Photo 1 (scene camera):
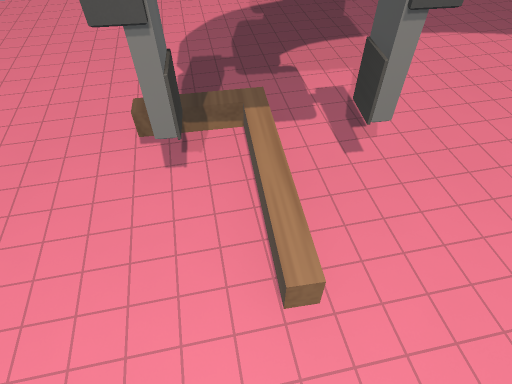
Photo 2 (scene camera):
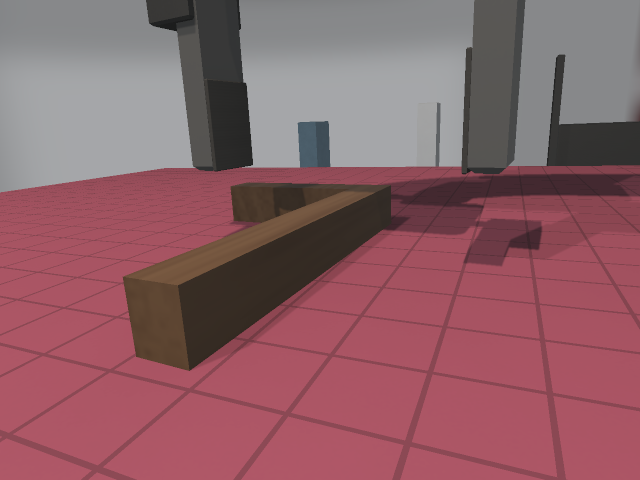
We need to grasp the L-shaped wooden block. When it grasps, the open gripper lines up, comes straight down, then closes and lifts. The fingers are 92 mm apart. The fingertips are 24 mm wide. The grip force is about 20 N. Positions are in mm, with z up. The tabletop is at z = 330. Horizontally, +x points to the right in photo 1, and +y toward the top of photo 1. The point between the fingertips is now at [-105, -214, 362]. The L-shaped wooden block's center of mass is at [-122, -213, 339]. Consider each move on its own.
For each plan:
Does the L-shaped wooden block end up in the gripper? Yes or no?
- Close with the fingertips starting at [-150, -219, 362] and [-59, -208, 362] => No
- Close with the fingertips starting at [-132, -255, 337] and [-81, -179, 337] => Yes
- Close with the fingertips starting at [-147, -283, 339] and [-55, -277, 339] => Yes
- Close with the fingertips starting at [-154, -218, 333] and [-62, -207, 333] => Yes
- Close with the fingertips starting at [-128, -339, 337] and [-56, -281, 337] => No
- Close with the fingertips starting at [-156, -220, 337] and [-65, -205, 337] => Yes
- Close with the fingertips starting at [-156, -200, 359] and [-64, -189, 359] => No
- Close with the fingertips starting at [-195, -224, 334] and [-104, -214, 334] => No
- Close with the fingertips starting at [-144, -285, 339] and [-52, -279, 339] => Yes
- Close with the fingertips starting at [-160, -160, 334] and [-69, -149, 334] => No
